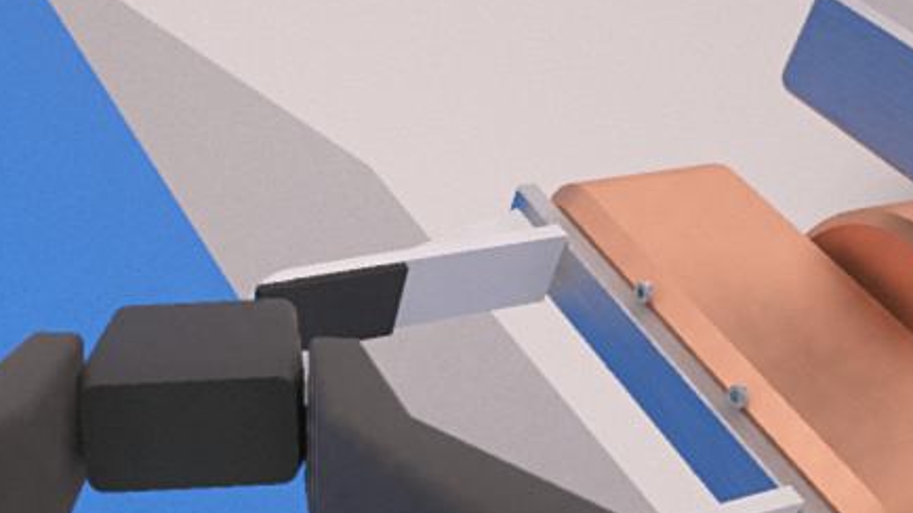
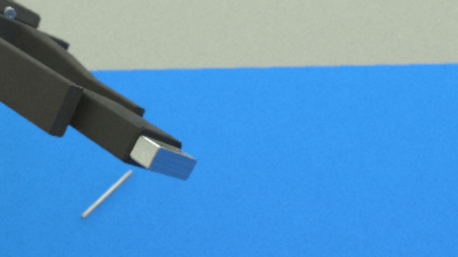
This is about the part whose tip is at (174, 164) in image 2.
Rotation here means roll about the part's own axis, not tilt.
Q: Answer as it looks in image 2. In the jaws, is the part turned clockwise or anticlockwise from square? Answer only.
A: Clockwise
